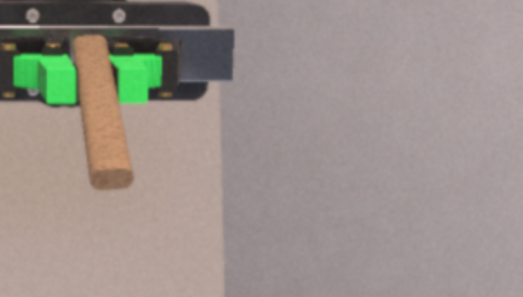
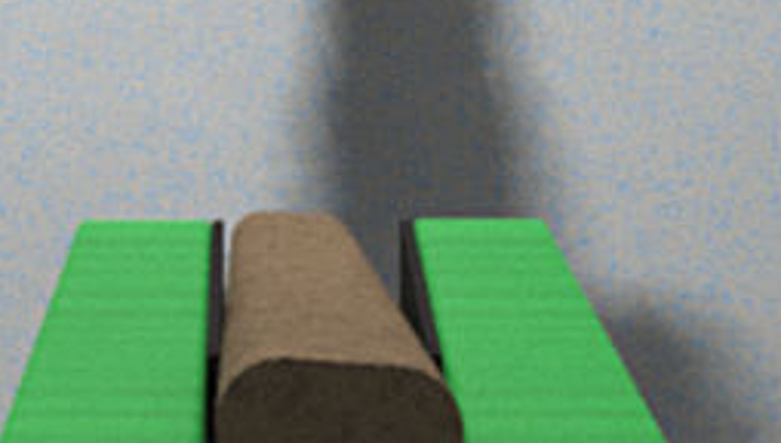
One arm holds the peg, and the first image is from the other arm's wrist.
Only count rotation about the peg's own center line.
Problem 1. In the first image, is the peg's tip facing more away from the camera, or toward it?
toward

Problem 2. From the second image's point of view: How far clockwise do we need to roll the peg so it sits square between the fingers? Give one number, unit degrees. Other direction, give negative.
-4
